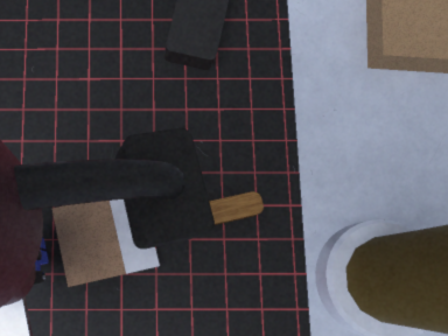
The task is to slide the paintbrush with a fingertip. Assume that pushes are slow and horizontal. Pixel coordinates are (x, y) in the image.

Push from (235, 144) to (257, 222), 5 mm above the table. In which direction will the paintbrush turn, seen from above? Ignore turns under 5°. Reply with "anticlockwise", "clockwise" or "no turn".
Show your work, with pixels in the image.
In the image, it goes mostly down.
The center of mass is at (138, 230).
The push's line passes right of the center of mass.
Pushing down, right of the center of mass, turns it clockwise.
Answer: clockwise
